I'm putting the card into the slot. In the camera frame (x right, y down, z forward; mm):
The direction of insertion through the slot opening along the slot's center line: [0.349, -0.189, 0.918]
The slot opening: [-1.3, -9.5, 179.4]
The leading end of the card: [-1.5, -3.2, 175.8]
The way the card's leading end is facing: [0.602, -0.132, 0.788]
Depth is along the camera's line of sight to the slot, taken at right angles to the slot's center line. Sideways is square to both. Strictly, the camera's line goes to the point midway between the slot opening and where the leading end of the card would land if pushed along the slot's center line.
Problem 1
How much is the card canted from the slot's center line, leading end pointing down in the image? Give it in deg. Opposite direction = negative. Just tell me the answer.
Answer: 9
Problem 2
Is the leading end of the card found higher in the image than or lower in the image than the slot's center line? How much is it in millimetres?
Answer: lower, 5.5 mm
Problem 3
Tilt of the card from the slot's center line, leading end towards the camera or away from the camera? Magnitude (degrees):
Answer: towards, 14°
